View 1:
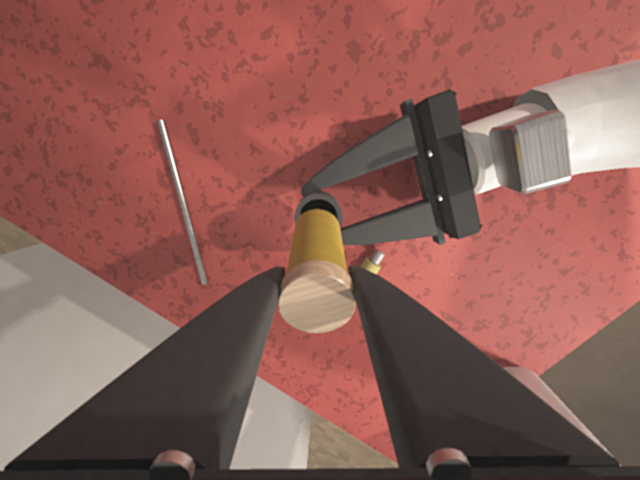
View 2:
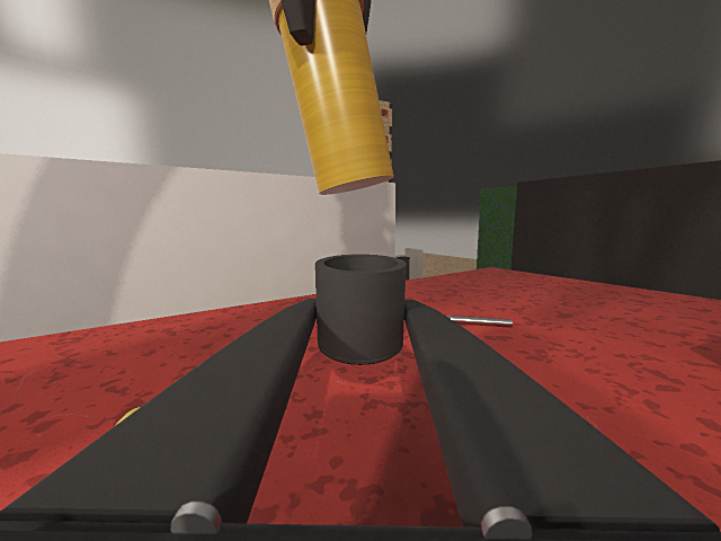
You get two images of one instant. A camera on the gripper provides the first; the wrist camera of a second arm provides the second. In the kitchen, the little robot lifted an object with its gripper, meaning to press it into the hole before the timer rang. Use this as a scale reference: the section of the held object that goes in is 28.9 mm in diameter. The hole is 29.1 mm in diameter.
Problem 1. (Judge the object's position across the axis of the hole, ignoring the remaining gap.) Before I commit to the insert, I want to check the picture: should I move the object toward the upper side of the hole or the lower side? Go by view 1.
Move it toward the upper side in the picture.

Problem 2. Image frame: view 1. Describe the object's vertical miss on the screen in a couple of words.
Too far down

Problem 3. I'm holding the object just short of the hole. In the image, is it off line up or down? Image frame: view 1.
down

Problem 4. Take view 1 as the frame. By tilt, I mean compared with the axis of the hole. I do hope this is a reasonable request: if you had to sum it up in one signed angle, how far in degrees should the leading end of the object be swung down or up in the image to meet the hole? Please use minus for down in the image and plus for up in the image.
-13.5°

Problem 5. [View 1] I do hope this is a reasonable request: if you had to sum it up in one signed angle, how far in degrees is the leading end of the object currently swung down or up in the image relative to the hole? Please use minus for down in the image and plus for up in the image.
+13.5°

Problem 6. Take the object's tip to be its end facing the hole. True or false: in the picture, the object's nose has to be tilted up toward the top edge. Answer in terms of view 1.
False
